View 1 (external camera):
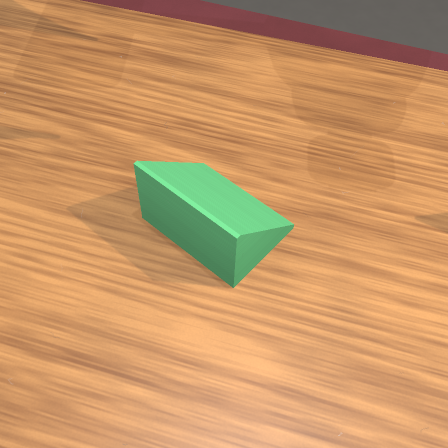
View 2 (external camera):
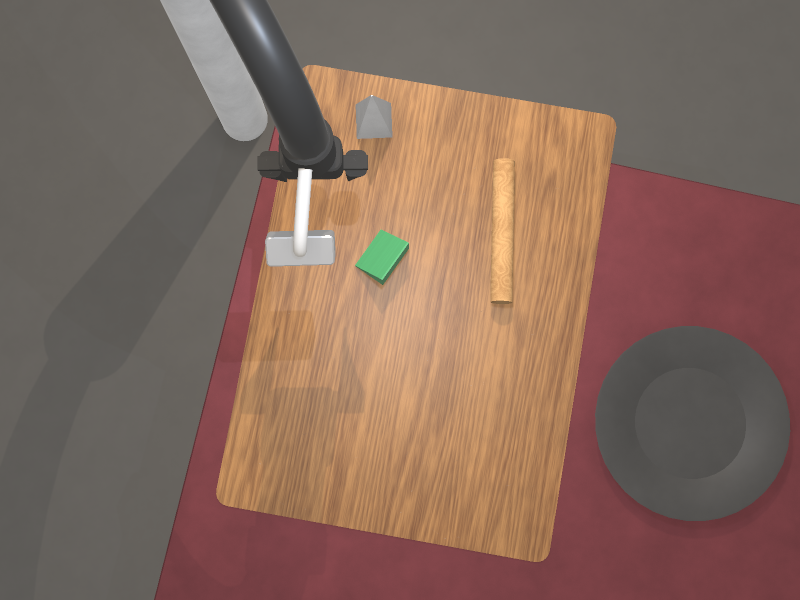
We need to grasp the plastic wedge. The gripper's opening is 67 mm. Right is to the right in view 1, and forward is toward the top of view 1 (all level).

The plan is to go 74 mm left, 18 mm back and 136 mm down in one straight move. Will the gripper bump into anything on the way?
Yes.
